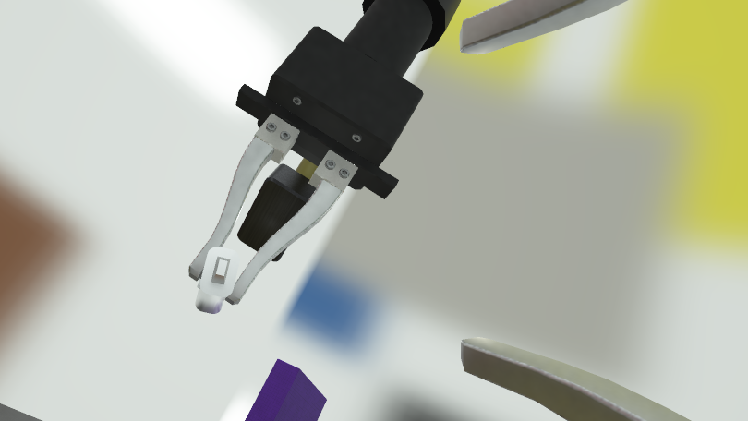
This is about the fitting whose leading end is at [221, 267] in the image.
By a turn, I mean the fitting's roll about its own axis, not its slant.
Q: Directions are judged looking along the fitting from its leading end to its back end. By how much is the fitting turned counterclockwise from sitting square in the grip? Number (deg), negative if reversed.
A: 21
